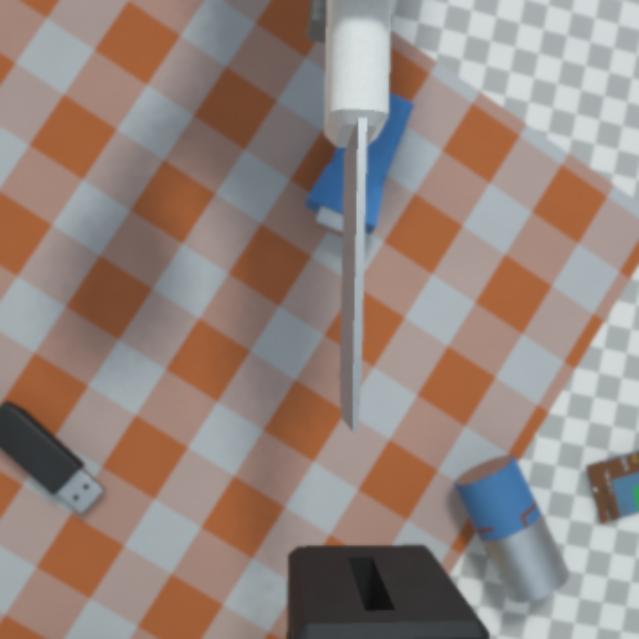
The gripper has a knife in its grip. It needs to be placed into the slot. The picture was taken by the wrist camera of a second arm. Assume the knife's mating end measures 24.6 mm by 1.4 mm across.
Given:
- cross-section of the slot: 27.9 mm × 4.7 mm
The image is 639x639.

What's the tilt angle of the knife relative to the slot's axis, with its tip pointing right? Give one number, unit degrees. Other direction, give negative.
0.0
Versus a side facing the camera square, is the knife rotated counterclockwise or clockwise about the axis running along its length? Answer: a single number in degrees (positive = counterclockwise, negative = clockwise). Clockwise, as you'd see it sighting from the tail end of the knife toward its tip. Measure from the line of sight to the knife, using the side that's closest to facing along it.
5.8
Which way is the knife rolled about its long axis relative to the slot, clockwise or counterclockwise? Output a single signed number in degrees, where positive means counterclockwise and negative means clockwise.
0.0
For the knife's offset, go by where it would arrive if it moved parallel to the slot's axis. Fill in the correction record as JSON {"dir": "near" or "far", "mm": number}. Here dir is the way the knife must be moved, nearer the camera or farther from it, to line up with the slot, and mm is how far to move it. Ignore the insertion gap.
{"dir": "near", "mm": 7.5}
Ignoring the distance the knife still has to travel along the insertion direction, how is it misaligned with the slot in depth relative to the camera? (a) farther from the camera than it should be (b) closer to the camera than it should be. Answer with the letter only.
a
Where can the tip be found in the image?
[348, 424]
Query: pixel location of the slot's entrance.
[369, 580]
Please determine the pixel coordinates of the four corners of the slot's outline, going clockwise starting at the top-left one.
[347, 557], [372, 556], [395, 610], [365, 610]
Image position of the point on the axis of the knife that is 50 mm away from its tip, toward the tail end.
[354, 144]
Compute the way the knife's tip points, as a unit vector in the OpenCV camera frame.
[-0.02, 1.00, 0.05]
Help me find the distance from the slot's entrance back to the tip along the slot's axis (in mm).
26.1 mm
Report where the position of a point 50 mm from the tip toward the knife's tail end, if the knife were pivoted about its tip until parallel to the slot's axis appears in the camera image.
[354, 144]
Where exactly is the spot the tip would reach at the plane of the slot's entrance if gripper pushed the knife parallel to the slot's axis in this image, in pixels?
[345, 566]
